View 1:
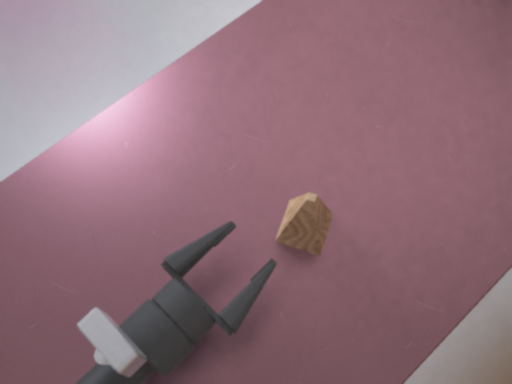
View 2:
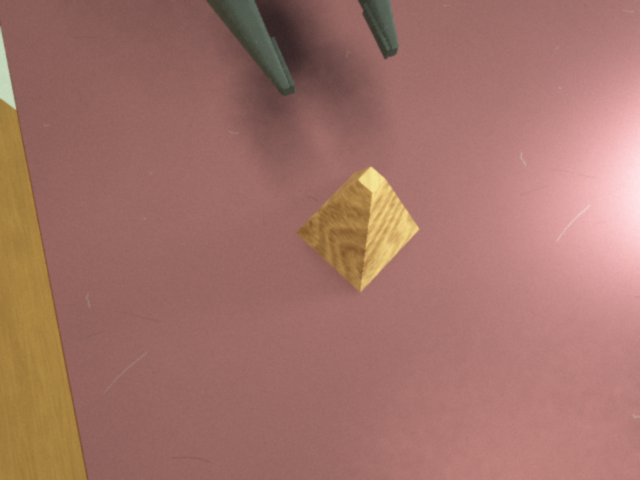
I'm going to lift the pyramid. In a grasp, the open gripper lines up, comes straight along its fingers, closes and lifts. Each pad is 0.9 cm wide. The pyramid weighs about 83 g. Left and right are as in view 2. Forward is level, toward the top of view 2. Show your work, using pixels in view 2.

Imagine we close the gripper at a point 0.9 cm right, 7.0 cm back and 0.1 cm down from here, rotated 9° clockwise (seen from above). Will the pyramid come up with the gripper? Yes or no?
Open fingertips: (308, 198) and (409, 176)
Their height above the table: 6.9 cm
Way in: clear.
The fingers overlap it by 1.1 cm from their tips.
They meet a corner or a slope.
That's too steep for friction to hold.
Answer: No
